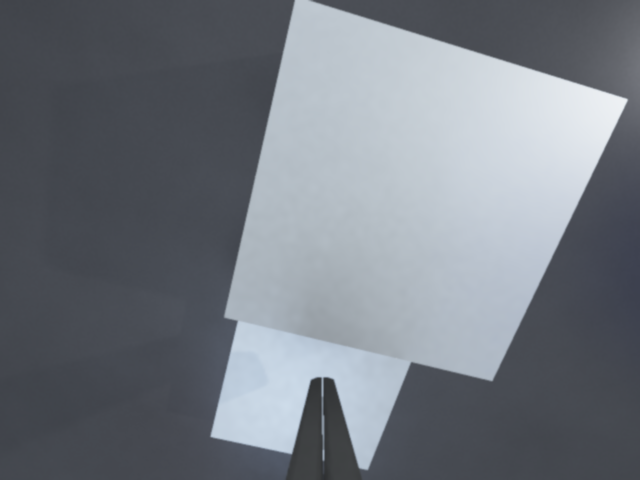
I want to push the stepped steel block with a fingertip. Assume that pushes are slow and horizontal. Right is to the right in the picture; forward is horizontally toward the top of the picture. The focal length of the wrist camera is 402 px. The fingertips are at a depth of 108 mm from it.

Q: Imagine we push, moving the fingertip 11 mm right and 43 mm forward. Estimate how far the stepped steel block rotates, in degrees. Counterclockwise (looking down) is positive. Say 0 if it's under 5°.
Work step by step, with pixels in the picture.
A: The push goes from [322, 390] to [369, 238].
In the picture, it goes mostly up.
The center of mass is at [361, 244]. Projected to the push's height, it's at [365, 257].
The push's line passes through the center of mass.
Pushing up, through the center of mass, slides it with almost no turn.
Answer: 0
